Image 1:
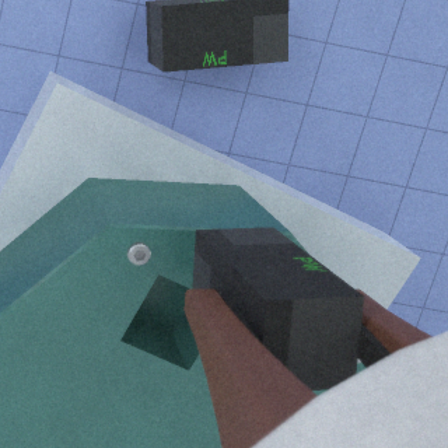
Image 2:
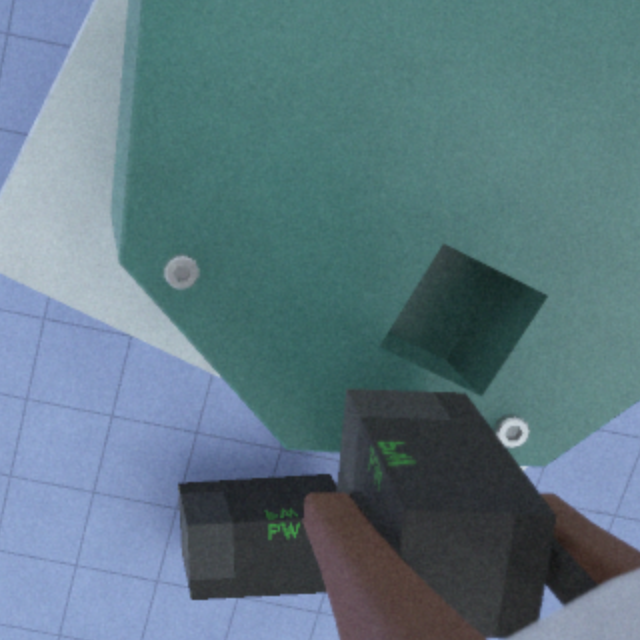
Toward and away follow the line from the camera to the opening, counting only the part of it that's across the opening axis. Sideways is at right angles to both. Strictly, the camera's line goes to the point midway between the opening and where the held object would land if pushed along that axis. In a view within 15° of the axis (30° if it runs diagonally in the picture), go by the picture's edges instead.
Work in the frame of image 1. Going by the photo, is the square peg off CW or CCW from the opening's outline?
It's off 26.1° CCW.
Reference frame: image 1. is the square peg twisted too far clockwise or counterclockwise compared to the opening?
counterclockwise
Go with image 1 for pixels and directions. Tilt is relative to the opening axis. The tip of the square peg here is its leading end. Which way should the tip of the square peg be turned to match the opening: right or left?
Right
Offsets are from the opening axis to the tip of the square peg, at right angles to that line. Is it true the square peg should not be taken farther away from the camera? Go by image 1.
No
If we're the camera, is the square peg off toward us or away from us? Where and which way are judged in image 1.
toward us
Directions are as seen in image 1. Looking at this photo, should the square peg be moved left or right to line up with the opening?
It should be moved left.
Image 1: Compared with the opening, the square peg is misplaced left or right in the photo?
Right
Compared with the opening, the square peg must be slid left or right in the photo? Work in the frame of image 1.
Left
